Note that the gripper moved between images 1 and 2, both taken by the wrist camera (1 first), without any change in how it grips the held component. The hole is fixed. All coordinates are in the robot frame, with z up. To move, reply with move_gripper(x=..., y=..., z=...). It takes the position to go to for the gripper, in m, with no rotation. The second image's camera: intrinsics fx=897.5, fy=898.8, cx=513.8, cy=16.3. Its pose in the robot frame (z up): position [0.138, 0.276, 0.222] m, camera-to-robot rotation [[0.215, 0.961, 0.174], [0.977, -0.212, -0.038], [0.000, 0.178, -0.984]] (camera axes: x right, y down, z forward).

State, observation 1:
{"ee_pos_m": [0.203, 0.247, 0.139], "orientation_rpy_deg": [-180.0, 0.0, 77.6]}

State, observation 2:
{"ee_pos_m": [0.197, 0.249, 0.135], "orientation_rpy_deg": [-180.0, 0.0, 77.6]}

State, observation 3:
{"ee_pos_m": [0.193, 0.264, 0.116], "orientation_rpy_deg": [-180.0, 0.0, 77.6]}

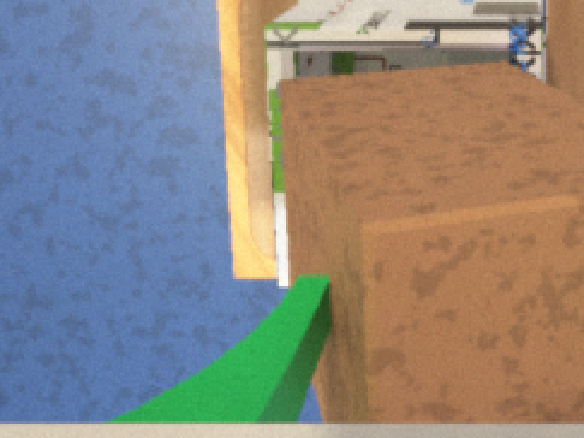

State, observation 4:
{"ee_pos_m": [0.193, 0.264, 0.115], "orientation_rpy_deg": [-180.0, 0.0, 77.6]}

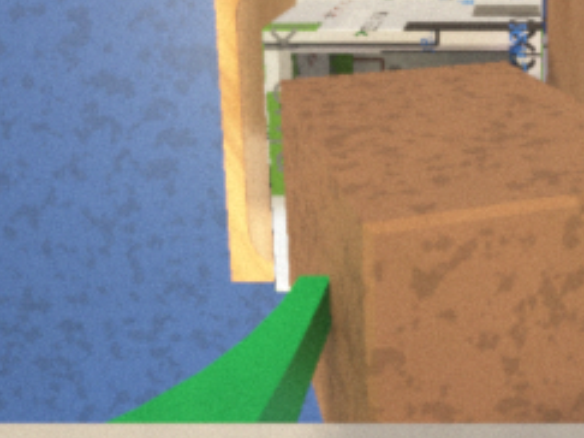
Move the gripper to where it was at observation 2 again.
move_gripper(x=0.197, y=0.249, z=0.135)
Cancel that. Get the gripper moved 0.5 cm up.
move_gripper(x=0.193, y=0.264, z=0.120)
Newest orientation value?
[-180.0, 0.0, 77.6]
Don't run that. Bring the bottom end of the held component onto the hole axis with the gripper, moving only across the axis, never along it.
move_gripper(x=0.193, y=0.264, z=0.115)
